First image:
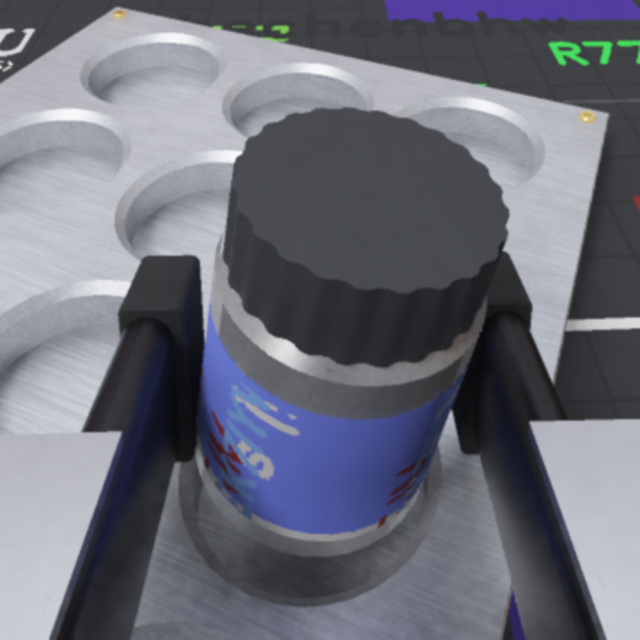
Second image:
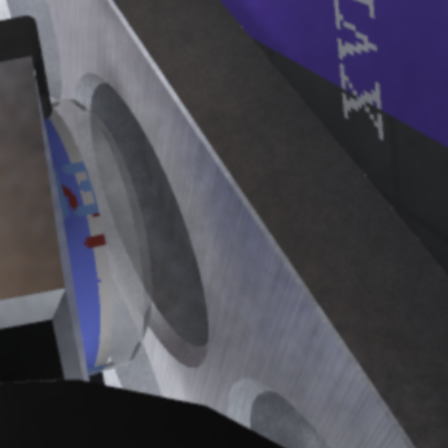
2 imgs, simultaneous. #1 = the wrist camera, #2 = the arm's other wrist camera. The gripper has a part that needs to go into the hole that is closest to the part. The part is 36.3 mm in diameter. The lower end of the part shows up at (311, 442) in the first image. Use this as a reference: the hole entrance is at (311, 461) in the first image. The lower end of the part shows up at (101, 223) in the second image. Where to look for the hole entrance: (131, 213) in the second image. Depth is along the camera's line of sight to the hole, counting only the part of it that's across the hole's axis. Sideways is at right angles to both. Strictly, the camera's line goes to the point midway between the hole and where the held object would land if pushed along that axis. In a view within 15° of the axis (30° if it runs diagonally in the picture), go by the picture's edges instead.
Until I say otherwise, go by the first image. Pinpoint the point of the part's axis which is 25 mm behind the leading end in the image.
(336, 336)
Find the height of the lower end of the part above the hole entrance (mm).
5
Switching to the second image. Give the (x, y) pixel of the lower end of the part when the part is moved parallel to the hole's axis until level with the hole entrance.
(130, 212)
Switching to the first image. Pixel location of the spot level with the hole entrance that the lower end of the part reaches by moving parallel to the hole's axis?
(311, 459)
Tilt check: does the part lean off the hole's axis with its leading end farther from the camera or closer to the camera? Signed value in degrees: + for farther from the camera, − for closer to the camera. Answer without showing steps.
-0.1
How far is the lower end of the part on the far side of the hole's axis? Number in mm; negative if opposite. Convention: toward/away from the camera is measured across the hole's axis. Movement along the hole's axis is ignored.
0
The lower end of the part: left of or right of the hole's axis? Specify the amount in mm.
0 mm
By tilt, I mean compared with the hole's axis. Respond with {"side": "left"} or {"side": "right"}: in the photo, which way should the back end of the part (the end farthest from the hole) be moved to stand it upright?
{"side": "left"}
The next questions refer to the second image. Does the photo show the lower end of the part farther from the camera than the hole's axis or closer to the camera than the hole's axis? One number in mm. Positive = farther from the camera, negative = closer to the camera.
0
